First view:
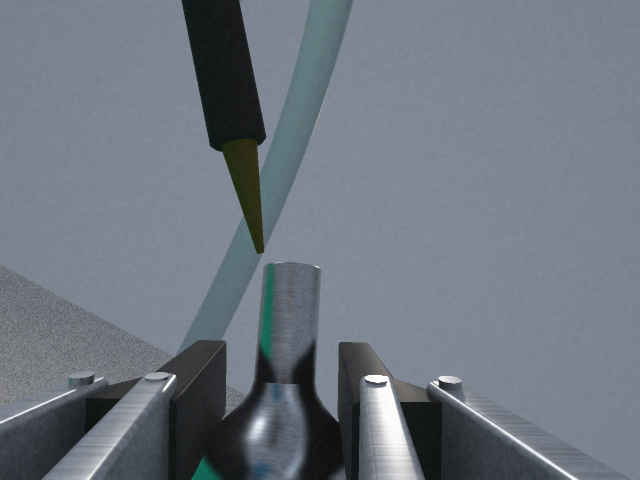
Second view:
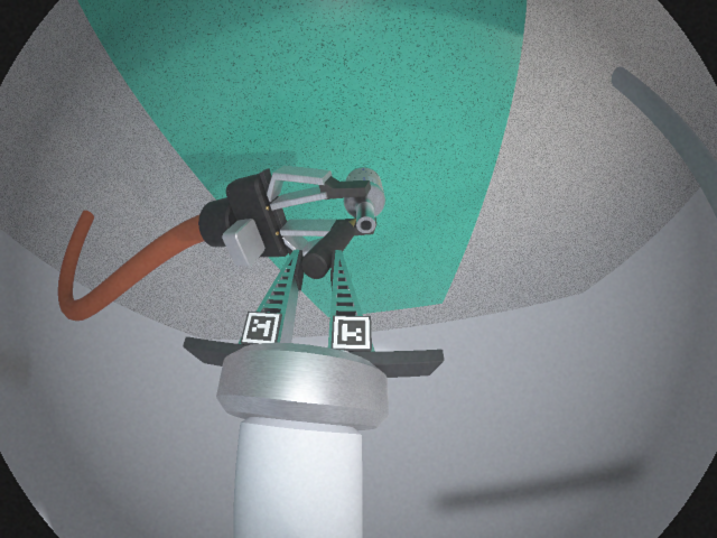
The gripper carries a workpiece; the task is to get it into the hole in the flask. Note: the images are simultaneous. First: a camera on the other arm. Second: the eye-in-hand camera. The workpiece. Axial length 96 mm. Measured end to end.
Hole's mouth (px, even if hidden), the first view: [292, 267]
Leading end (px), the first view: [260, 253]
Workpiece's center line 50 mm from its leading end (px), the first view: [227, 84]
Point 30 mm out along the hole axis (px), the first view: [299, 175]
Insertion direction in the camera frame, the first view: [-0.05, 0.97, -0.23]
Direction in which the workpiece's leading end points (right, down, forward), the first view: [0.20, 0.98, -0.03]
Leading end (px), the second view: [355, 219]
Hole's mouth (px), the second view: [366, 225]
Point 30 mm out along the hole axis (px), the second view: [367, 243]
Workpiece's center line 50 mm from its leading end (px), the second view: [338, 238]
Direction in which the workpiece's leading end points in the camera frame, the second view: [0.23, -0.45, 0.86]
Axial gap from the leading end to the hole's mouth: 2 mm
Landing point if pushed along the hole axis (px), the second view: [355, 218]
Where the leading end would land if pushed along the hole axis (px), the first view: [260, 260]

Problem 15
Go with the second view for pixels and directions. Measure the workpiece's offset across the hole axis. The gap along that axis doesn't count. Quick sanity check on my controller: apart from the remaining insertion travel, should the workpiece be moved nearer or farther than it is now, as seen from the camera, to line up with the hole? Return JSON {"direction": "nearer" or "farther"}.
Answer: {"direction": "farther"}

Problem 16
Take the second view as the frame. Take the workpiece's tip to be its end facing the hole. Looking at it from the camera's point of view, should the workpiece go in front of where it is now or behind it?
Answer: behind

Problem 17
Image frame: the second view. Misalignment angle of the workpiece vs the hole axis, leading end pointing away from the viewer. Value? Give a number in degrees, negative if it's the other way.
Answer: 13

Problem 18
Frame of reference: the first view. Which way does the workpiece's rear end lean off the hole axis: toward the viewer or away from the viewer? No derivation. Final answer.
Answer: Toward

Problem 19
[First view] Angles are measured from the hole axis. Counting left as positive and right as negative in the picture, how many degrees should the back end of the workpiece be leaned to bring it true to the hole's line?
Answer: -16°

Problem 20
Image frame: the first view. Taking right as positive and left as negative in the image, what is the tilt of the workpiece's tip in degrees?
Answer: 16°
